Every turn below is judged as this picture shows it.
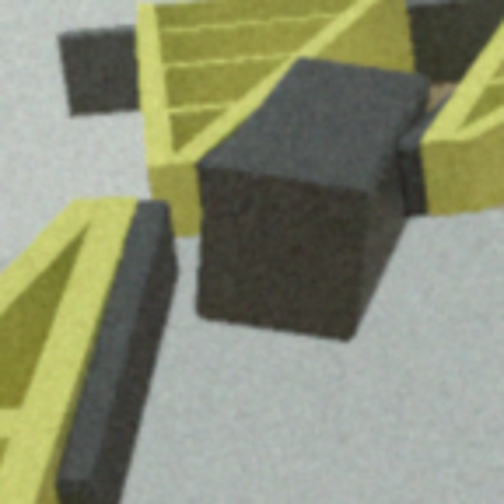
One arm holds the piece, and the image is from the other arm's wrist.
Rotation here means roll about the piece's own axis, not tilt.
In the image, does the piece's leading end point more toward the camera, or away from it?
Toward
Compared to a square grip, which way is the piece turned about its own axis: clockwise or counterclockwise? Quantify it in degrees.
14° clockwise
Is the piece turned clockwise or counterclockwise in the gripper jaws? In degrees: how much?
14° clockwise
